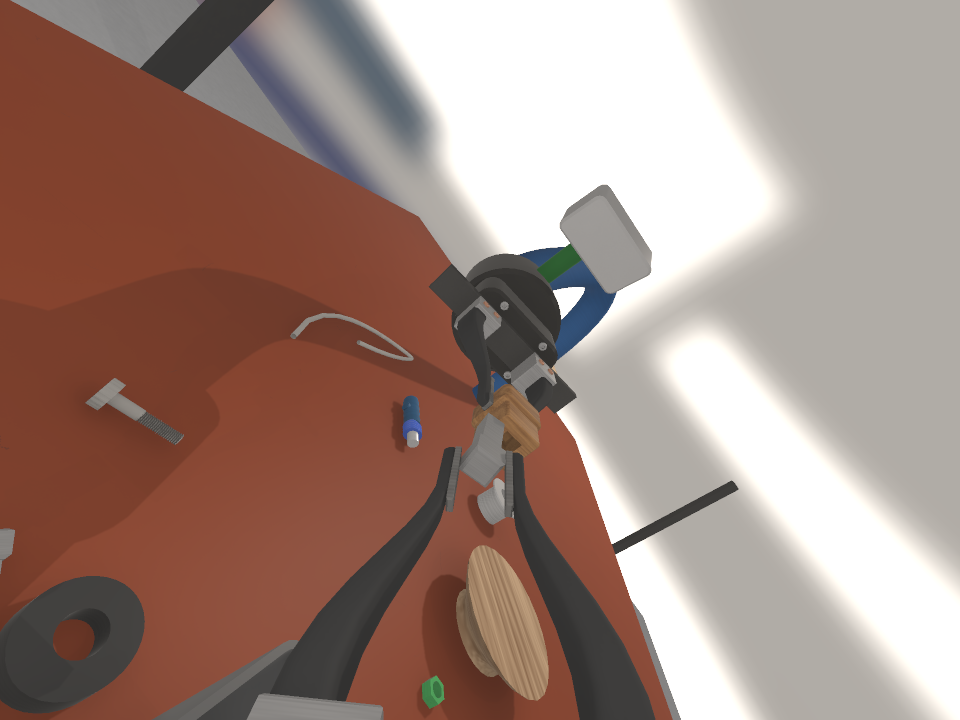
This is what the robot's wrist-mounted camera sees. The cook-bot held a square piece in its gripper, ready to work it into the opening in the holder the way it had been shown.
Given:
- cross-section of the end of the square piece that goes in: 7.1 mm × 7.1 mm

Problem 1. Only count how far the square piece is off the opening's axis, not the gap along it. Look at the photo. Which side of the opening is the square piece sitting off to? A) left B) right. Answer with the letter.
A

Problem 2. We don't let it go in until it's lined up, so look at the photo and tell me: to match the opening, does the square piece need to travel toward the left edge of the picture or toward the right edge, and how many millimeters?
Toward the right edge, 6 mm

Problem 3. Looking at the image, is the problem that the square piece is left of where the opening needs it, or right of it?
It's left of it.

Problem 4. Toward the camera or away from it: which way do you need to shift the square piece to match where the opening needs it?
Away

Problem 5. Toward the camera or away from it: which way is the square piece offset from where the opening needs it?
Toward

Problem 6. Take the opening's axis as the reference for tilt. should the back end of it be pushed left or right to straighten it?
right

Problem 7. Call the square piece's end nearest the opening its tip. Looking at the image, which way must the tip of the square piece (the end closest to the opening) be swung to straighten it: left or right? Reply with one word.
left

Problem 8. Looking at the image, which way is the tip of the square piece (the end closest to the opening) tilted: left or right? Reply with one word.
right

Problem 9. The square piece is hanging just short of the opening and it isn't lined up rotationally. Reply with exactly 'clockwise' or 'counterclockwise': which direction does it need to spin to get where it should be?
clockwise

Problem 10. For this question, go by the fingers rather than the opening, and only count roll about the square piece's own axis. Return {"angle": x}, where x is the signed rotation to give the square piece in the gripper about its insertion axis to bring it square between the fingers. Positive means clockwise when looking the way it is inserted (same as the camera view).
{"angle": -32}

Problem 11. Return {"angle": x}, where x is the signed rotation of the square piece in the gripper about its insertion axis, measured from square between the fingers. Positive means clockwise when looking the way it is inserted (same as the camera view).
{"angle": 32}

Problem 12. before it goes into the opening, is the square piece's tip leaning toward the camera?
no

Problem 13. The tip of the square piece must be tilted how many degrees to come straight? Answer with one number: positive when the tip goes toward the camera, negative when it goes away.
+8°
